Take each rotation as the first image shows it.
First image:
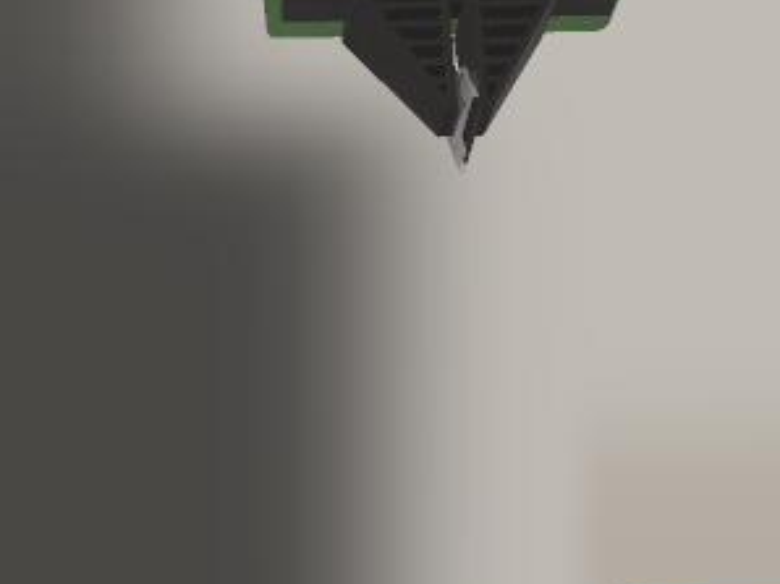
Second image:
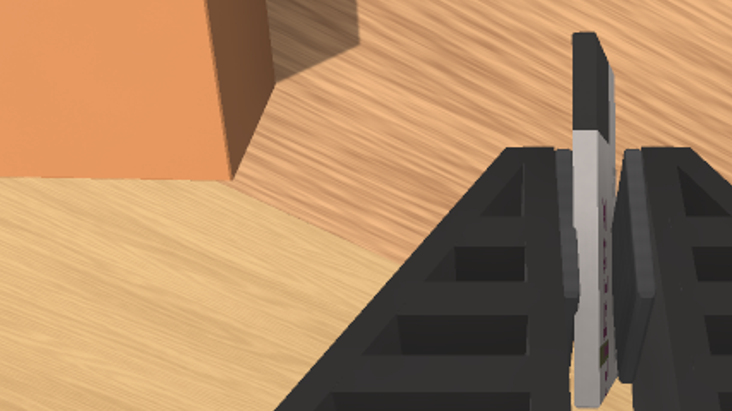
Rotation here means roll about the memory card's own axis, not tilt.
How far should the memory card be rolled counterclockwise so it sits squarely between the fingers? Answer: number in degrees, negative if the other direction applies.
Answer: 10
